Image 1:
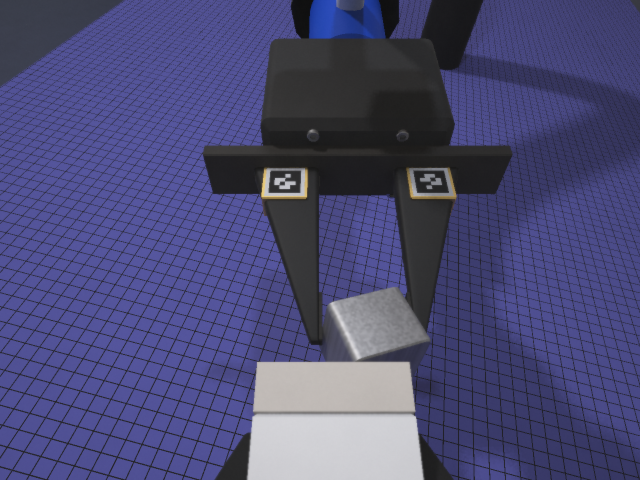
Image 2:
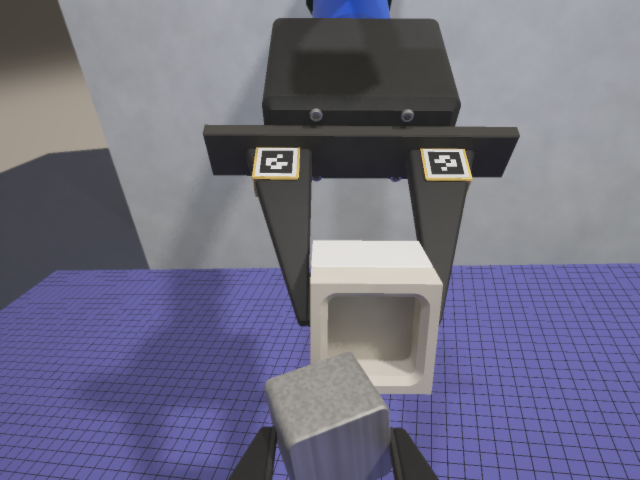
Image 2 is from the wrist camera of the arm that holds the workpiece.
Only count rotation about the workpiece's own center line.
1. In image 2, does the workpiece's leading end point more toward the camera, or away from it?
away

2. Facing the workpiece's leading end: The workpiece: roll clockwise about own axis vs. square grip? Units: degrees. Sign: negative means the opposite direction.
7

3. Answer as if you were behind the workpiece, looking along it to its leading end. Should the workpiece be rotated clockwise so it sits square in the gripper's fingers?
yes

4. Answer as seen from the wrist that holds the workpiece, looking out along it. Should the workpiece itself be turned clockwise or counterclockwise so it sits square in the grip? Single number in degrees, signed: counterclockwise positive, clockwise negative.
-7

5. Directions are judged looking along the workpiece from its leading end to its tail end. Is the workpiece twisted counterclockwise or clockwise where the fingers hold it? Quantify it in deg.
clockwise, 7°
